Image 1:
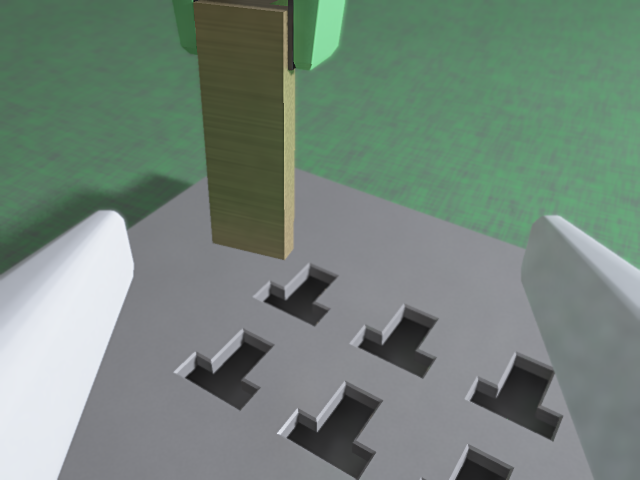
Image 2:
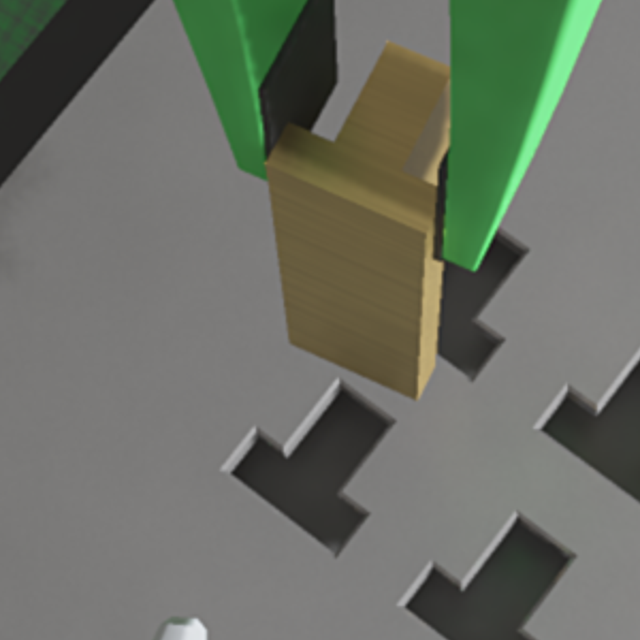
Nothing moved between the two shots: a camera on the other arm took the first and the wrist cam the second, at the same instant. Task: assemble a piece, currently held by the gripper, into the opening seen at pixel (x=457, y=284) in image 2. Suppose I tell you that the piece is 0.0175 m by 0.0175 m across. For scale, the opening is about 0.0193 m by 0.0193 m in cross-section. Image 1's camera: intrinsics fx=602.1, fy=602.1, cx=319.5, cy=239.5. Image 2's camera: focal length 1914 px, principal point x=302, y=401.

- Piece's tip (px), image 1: x=264, y=232
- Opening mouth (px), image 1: x=304, y=289
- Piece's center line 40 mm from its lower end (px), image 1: x=260, y=57
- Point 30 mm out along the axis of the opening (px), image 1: x=302, y=200
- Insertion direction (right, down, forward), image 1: [0.00, 0.78, 0.63]
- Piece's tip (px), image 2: x=383, y=312
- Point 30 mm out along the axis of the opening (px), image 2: x=457, y=219
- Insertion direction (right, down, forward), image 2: [0.08, 0.21, 0.97]
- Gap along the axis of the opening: 30 mm
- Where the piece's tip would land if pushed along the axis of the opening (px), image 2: x=391, y=366
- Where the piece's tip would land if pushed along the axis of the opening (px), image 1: x=271, y=322
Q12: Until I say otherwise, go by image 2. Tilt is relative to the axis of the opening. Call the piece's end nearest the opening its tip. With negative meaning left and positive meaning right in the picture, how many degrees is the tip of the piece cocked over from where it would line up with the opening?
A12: -2.2°
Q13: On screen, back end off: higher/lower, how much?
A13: Higher, 6.6°
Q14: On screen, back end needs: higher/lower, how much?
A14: Lower, 6.6°
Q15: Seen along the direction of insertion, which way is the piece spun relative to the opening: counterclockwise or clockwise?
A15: It's spun counterclockwise.
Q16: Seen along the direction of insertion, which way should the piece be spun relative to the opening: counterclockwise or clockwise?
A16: It should be spun clockwise.
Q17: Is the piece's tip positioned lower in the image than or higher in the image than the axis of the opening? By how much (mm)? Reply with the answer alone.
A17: Lower, 12 mm
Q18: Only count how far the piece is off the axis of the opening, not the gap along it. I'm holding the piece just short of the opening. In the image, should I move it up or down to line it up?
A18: up
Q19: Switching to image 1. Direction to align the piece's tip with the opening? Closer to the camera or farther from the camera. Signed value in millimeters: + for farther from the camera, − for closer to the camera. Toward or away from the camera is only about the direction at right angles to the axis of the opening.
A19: +12
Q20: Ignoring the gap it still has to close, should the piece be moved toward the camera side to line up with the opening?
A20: No
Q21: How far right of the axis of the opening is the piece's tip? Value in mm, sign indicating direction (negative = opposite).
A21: -9
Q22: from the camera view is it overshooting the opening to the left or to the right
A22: to the left
